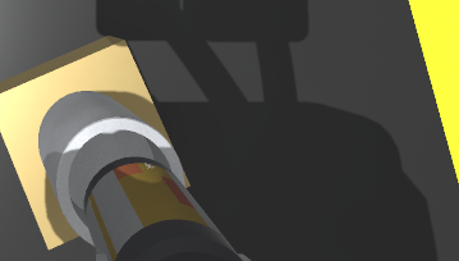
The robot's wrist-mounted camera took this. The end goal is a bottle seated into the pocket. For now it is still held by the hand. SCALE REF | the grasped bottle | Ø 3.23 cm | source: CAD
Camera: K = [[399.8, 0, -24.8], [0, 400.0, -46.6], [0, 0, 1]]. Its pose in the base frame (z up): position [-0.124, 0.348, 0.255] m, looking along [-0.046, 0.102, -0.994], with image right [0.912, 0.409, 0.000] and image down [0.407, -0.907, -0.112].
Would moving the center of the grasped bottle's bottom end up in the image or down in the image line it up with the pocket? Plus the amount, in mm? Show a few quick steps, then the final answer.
Leading end at [132, 202], pocket at [121, 184]
Gap along the axis ≈ 10.5 mm
Pushed straight in, it lands at [120, 187]
Its miss has a component of 2.6 px down in the image
Scale that way ≈ 3.06 px/mm
Offset = 2.6 / 3.06 = 0.8 mm
So: up, 0.8 mm
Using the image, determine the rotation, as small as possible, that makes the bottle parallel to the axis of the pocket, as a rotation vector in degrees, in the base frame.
[-9, -2, 0]
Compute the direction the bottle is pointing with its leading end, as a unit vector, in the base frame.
[-0.03, 0.15, -0.99]
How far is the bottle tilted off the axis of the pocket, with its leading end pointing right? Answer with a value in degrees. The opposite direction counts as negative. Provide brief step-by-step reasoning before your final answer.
Leading end at [132, 202]
20 mm back along its center line: [159, 251]
If it were straight, that would be at [161, 239]
The difference has a component of 2.2 px left
At about 3.69 px/mm, that's 2.2 / 3.69 = 0.6 mm
Its back end leans asin(0.6 / 20) = 2° that way, so its leading end points right
So: 2
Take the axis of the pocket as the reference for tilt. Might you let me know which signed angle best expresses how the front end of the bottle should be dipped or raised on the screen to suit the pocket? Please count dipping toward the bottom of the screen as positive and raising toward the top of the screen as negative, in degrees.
+9°
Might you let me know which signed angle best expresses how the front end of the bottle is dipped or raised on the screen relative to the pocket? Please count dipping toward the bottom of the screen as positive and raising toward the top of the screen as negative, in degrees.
-9°
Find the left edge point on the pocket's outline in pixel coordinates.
[68, 184]
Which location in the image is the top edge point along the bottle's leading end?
[133, 159]
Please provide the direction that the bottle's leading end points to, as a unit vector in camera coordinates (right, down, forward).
[0.03, -0.04, 1.00]
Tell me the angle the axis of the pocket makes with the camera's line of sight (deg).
29°
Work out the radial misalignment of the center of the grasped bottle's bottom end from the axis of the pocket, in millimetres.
0.9 mm
